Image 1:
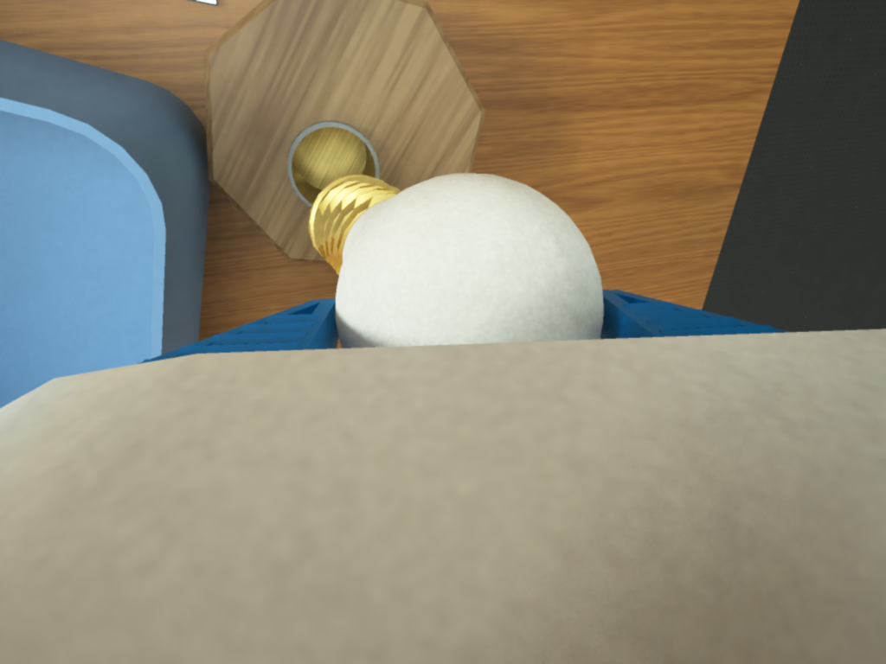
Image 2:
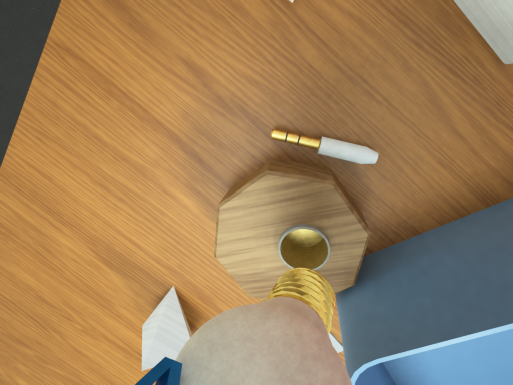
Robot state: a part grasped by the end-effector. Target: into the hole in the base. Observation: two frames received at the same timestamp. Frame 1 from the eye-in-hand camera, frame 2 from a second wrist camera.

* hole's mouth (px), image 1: (334, 171)
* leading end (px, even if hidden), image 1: (354, 221)
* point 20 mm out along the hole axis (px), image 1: (338, 186)
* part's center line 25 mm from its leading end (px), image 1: (395, 253)
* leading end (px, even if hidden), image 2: (305, 294)
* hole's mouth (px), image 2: (303, 250)
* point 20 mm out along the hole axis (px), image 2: (303, 271)
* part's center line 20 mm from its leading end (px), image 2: (293, 321)
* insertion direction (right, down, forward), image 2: [0.17, -0.35, 0.92]
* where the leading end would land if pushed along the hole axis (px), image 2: (305, 243)
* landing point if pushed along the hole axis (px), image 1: (342, 181)
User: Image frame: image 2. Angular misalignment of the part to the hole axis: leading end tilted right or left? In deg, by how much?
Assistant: 11.7° right
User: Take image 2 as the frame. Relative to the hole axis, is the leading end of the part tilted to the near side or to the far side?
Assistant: far side
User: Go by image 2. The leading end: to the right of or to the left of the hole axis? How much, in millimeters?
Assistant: 1 mm right
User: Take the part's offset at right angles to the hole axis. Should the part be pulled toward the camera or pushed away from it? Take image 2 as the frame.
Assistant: pushed
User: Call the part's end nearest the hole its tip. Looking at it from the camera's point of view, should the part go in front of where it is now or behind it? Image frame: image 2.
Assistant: behind
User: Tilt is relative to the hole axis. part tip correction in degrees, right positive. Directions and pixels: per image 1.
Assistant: 15.8
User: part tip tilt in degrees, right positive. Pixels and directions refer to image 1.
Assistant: -15.8
